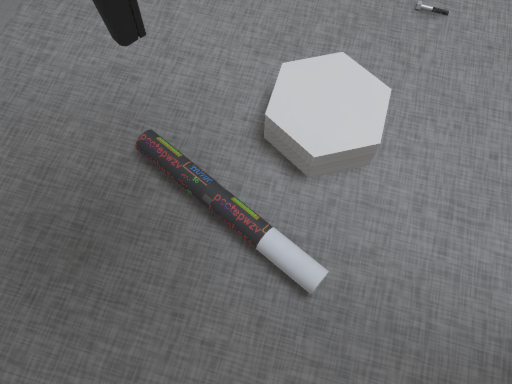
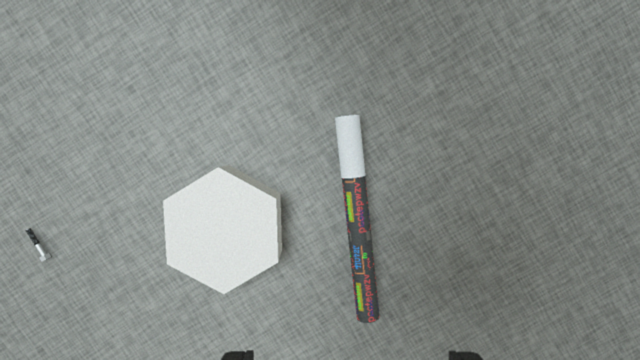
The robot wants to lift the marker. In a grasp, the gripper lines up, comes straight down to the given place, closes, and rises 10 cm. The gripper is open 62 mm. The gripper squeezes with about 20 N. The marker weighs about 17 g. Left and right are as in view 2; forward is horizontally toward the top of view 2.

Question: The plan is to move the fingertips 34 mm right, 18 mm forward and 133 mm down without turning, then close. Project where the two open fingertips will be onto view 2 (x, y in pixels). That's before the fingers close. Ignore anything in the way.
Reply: [339, 217] and [434, 218]

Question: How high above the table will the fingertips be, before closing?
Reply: 18 mm

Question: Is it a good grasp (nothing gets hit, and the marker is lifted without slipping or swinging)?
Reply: No.

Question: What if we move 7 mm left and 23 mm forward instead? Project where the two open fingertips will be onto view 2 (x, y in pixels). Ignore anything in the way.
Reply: [231, 287] and [429, 287]

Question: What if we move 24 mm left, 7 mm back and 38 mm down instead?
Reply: [212, 322] and [360, 323]

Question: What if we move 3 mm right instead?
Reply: [262, 357] and [456, 358]

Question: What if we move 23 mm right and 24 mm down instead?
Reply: [324, 322] and [487, 323]

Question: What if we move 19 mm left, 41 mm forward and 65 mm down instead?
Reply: [235, 199] and [366, 199]
